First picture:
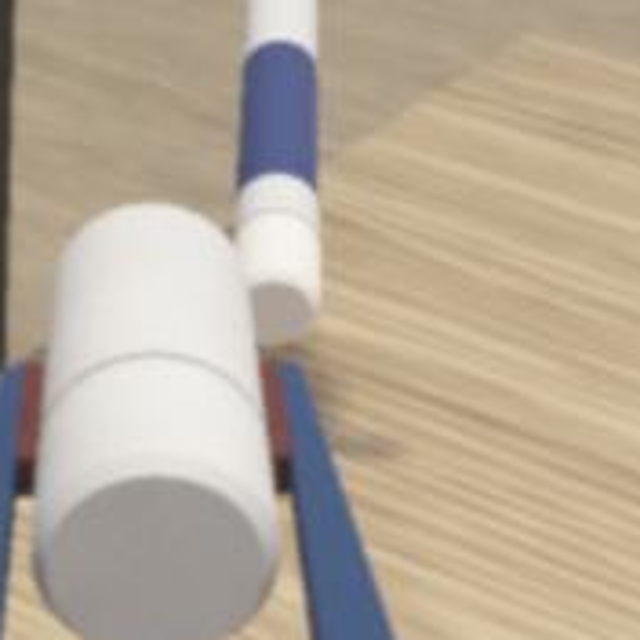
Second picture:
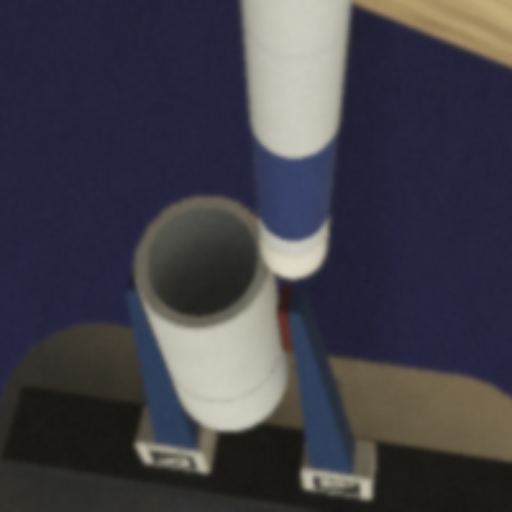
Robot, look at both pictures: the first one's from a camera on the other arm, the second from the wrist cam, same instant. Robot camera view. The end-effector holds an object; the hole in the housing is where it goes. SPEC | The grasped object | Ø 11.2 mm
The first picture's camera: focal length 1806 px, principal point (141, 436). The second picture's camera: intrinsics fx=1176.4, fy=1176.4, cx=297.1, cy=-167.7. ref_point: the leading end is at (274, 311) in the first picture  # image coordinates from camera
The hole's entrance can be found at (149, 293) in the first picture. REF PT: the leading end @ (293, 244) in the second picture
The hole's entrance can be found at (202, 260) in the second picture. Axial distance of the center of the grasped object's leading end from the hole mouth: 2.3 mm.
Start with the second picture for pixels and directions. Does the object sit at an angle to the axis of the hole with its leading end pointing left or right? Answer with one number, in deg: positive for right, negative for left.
-1
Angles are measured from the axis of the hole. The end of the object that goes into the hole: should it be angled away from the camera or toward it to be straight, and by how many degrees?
Toward the camera, 9°
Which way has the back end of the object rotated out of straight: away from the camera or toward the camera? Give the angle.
Toward the camera, 9°
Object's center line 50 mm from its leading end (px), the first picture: (278, 113)
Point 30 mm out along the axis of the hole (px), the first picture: (147, 193)
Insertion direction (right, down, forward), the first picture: [0.01, 0.51, -0.86]
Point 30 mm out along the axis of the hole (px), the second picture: (181, 181)
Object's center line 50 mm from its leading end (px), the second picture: (294, 146)
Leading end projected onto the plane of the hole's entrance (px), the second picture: (293, 250)
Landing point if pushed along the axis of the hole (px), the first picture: (276, 320)
